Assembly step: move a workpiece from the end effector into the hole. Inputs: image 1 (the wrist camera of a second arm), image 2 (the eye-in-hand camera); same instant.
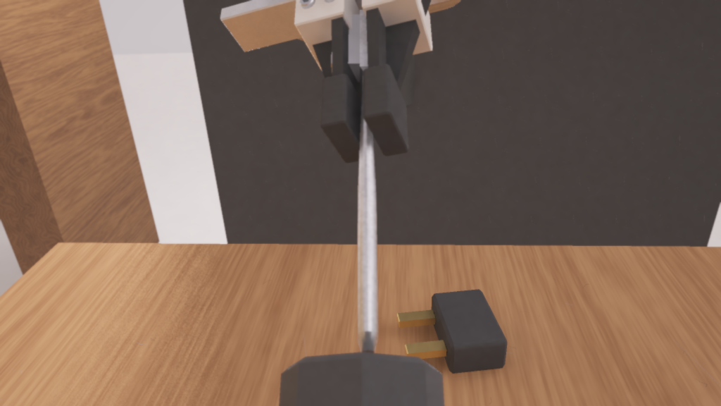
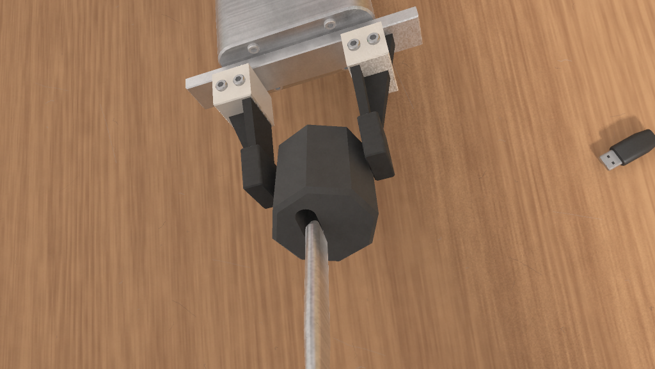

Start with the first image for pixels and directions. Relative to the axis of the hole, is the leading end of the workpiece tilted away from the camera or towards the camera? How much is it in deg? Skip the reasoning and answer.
0 degrees
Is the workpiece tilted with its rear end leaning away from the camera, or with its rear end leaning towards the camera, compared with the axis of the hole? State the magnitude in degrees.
0 degrees
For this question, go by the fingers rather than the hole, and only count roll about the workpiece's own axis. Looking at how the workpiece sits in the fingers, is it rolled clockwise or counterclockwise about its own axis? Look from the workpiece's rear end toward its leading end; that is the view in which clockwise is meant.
counterclockwise
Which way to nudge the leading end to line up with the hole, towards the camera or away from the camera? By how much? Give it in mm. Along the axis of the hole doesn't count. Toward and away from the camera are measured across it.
away, 0.1 mm
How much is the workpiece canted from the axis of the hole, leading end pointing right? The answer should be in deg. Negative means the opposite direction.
0
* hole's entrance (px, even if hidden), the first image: x=379, y=364
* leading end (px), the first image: x=367, y=353
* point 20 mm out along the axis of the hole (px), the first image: x=378, y=285
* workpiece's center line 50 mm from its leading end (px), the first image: x=366, y=177
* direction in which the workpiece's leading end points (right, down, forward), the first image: [0.00, 0.89, -0.46]
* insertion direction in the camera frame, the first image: [0.00, 0.89, -0.46]
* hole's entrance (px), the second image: x=309, y=224
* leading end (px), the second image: x=316, y=228
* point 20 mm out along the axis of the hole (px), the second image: x=308, y=269
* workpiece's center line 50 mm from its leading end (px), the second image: x=317, y=361
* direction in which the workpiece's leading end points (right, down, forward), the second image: [-0.02, -0.66, 0.76]
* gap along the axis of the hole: 2.5 mm
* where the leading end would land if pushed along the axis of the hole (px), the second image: x=316, y=222
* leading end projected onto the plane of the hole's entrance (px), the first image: x=367, y=364
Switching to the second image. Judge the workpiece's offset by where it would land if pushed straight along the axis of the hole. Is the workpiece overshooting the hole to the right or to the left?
right
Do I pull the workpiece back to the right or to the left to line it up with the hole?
left
